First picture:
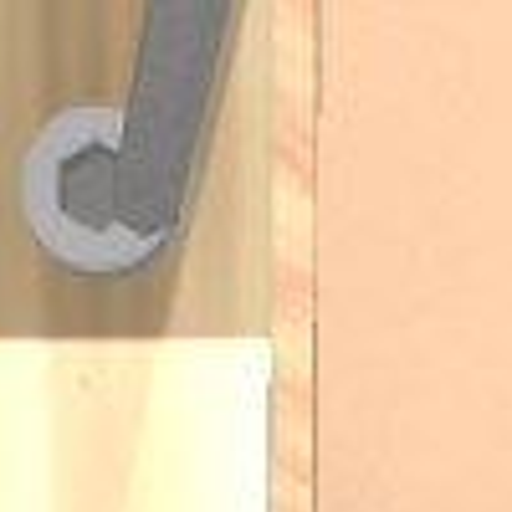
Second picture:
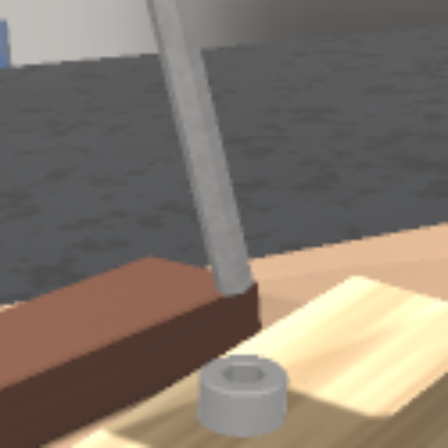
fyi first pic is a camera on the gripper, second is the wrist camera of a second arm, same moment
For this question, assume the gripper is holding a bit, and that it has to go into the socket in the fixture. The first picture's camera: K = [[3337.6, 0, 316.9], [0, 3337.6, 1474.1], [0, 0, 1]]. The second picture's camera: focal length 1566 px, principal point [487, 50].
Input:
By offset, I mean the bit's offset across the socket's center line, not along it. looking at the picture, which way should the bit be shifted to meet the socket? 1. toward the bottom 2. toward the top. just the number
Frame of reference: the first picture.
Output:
2
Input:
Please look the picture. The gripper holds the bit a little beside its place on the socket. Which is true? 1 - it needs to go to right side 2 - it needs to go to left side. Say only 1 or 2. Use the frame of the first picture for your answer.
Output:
2
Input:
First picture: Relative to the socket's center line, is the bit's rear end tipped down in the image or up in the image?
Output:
up
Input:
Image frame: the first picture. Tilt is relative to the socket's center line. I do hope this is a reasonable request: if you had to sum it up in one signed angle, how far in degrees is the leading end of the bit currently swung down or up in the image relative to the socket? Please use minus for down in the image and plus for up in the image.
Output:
-14°
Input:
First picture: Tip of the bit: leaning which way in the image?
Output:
Left
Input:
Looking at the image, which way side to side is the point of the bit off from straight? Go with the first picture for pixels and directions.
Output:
Left
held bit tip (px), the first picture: [144, 204]
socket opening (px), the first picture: [96, 185]
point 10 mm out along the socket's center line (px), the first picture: [85, 159]
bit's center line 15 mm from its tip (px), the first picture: [167, 95]
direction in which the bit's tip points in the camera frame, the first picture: [-0.14, 0.02, 0.99]
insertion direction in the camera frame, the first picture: [0.00, -0.23, 0.97]
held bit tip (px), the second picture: [235, 287]
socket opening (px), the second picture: [244, 372]
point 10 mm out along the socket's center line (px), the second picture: [249, 290]
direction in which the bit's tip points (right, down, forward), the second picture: [0.14, 0.91, 0.40]
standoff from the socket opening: 8.7 mm
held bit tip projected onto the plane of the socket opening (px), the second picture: [231, 357]
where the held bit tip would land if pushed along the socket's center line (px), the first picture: [151, 224]
